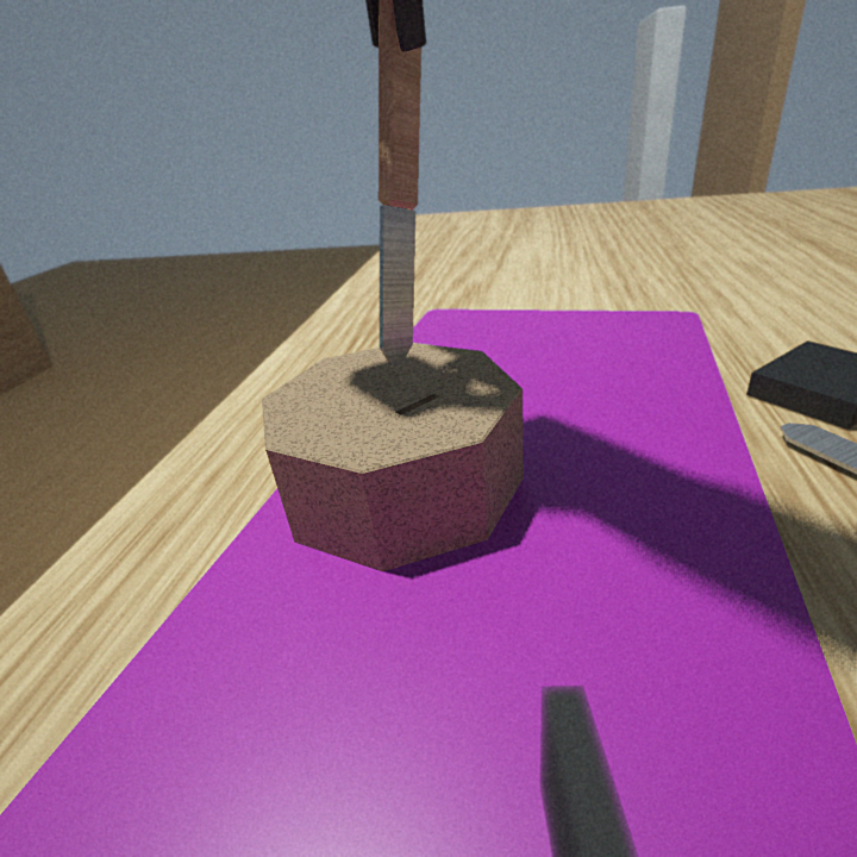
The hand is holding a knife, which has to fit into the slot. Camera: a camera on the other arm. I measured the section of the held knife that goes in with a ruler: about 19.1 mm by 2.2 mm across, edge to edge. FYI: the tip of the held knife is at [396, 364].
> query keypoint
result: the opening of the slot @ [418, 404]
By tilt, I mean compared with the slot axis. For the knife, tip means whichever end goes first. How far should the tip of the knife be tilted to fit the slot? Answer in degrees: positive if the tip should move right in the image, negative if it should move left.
+9°
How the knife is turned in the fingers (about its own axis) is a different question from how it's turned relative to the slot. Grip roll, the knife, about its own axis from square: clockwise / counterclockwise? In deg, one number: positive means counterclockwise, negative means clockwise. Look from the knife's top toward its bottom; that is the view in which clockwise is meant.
+9
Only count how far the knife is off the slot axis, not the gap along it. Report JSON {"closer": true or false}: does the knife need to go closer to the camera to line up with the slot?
{"closer": true}
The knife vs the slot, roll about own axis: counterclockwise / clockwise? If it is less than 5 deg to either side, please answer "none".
counterclockwise
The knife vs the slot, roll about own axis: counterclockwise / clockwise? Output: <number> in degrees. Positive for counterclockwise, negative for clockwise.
+13
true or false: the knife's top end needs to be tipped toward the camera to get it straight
true
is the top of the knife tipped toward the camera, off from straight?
no
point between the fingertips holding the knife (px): [399, 47]
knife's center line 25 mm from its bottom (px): [397, 303]
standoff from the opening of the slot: 12.9 mm
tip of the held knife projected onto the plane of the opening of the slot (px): [400, 391]
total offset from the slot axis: 14.7 mm
